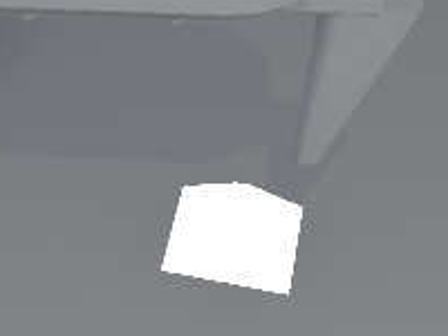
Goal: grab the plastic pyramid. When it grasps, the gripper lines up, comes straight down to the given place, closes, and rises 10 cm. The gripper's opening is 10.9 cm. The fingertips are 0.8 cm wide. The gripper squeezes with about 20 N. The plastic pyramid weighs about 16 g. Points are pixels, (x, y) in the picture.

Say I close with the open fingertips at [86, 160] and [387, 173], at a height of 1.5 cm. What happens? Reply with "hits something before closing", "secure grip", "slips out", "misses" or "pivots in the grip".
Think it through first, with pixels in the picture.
Way in: clear.
Between the pads: nothing. They close 0.6 cm to the side of it.
Answer: misses
